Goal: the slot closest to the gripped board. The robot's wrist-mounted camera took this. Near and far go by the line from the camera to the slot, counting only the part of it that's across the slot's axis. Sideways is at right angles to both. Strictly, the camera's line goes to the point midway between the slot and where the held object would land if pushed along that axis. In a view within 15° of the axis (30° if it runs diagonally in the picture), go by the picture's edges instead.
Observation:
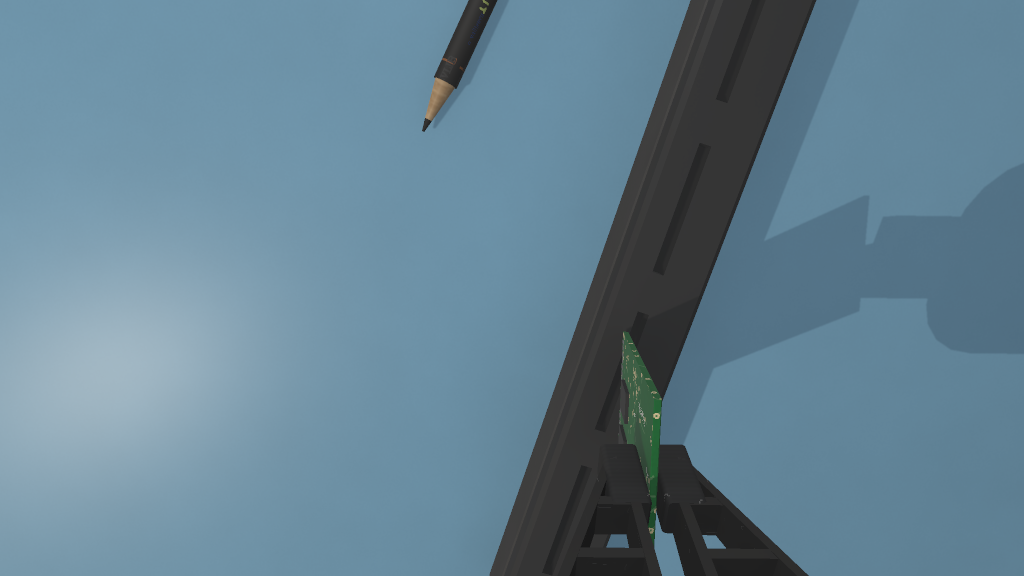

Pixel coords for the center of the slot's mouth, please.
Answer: [621, 373]
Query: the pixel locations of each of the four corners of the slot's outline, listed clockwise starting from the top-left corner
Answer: [637, 311], [649, 314], [605, 432], [594, 429]
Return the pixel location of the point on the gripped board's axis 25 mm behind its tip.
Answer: [631, 419]
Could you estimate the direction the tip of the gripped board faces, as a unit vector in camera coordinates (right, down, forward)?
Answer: [0.09, -0.14, 0.99]
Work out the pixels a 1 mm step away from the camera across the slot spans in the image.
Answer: 3.0
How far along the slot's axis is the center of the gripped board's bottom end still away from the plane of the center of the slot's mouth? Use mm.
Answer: 2.0 mm
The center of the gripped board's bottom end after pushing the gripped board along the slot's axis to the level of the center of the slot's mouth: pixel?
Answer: [621, 389]
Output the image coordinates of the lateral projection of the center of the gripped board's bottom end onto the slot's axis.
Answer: [622, 375]
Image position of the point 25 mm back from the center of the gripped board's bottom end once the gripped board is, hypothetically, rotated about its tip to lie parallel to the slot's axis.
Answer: [640, 422]
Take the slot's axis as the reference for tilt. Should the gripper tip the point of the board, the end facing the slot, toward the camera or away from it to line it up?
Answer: Toward the camera
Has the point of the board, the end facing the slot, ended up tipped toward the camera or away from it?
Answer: Away from it
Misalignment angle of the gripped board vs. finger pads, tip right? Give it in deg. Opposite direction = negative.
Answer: +5
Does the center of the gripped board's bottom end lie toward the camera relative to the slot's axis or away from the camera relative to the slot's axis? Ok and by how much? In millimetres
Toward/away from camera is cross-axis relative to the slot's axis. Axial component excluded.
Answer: Away, 4.9 mm
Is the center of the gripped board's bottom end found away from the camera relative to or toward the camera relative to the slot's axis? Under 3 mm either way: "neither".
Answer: Away
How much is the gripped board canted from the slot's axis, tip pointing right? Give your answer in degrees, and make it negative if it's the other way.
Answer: +4
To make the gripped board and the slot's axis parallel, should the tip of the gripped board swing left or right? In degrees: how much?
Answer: Left, 4°
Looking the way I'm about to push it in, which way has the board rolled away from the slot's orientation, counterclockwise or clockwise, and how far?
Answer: Counterclockwise, 17°.
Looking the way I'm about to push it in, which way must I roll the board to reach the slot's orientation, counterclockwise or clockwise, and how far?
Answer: Clockwise, 17°.
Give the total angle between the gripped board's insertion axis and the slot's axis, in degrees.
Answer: 6°
